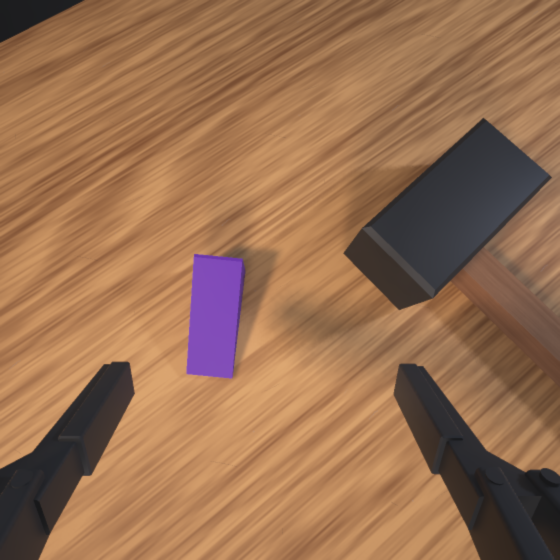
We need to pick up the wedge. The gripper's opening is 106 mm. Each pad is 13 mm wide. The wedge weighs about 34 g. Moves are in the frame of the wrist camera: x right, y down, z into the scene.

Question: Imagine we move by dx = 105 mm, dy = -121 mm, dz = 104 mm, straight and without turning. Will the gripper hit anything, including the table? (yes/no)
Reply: yes

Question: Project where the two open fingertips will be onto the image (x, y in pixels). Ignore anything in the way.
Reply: (346, 163) and (493, 167)
